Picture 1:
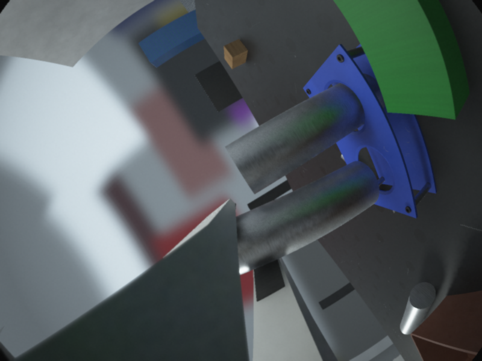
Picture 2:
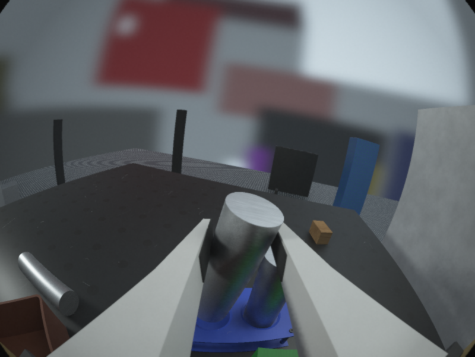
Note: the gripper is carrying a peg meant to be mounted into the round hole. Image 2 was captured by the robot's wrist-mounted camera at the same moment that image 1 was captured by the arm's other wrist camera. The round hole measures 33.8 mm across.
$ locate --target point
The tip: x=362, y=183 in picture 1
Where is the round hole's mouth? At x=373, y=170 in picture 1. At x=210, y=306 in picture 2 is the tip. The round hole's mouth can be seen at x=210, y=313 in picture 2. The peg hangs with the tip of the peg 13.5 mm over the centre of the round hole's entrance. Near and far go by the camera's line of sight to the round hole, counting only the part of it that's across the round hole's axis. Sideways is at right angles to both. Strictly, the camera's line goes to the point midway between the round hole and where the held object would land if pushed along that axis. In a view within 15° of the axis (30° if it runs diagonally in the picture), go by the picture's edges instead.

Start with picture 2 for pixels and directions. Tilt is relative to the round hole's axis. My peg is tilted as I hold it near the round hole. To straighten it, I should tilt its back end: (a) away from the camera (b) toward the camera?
a
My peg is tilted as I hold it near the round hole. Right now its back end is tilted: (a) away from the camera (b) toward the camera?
b
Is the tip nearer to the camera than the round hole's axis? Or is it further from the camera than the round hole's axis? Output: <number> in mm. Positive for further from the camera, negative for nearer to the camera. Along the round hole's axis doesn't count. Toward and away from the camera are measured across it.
-1.1
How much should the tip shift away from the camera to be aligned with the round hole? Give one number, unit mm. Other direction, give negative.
1.1
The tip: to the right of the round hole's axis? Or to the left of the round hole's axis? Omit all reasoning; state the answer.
left
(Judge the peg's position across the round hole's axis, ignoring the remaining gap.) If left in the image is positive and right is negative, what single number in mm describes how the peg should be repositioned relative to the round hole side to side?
-1.2 mm
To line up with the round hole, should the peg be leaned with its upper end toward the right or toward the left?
Its upper end should be leaned toward the left.
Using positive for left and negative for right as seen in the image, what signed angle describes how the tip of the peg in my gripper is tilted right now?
9.4°
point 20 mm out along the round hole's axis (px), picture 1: x=353, y=187
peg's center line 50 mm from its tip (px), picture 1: x=296, y=219
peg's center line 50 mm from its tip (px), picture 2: x=226, y=273
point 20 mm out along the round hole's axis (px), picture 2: x=212, y=301
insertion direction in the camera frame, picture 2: [-0.14, 0.95, 0.28]
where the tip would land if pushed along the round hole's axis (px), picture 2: x=209, y=314
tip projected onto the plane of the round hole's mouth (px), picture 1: x=375, y=172
